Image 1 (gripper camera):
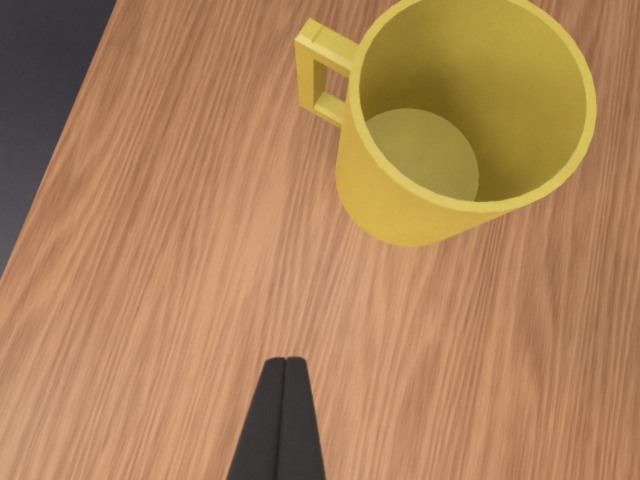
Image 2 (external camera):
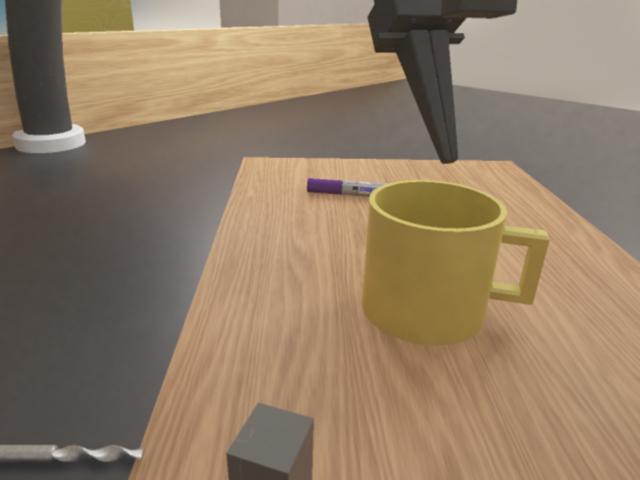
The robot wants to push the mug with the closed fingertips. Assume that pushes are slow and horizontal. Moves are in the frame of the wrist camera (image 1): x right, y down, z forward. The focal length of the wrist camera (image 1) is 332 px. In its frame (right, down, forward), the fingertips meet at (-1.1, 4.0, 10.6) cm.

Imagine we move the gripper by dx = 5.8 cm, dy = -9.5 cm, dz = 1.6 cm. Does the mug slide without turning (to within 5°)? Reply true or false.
true
